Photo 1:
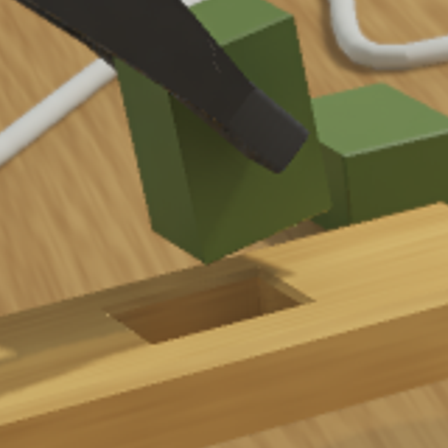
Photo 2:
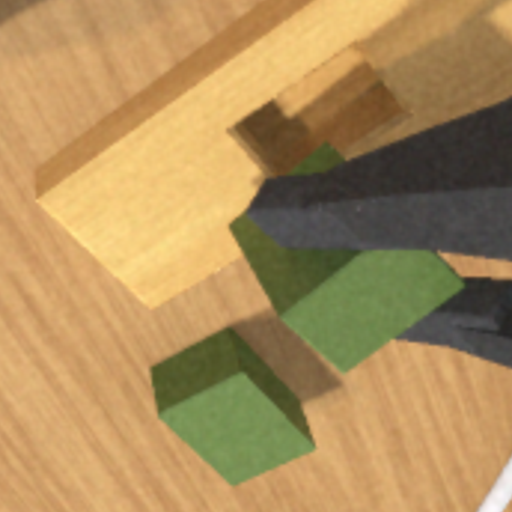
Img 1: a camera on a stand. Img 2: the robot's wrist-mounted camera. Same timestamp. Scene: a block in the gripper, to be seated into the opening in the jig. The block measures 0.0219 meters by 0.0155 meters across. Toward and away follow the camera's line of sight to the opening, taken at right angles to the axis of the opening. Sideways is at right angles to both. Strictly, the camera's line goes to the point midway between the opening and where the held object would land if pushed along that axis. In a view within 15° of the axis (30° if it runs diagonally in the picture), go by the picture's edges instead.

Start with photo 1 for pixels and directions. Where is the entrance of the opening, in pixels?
(207, 304)
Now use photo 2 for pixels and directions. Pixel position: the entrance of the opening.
(318, 121)
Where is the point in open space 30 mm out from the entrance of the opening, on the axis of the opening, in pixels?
(374, 220)
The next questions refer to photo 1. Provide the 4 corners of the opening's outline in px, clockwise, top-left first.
(109, 308), (256, 269), (306, 301), (156, 341)
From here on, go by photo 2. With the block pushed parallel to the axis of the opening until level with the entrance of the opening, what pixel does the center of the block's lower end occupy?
(291, 185)
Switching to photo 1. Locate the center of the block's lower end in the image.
(242, 222)
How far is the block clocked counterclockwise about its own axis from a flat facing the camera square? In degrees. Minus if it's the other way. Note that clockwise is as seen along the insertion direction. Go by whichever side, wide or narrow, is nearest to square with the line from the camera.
26
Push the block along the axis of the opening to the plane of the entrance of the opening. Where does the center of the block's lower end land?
(248, 272)
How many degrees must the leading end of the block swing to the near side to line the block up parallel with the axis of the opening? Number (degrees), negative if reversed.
8
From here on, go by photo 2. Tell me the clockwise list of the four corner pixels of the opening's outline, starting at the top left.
(233, 129), (356, 46), (406, 114), (285, 189)
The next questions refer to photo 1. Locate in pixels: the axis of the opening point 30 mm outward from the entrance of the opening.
(183, 106)
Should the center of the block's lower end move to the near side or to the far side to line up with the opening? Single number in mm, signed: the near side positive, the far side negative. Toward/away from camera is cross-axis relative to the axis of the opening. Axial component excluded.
11.9
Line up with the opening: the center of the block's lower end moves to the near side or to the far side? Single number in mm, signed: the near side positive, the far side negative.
11.9
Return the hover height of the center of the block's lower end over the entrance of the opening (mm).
7.8 mm
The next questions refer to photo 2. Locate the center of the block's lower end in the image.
(302, 209)
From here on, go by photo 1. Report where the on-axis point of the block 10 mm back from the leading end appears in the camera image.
(229, 161)
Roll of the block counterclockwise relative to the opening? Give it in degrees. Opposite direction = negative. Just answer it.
5
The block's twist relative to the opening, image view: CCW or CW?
CCW
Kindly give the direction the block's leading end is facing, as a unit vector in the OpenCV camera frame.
[0.15, 0.87, 0.48]
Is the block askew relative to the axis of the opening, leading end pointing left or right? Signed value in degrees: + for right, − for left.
5
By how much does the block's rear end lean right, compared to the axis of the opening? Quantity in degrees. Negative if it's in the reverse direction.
-5
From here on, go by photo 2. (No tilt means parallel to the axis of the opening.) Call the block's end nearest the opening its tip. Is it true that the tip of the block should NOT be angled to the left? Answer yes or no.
yes
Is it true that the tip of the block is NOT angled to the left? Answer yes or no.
no
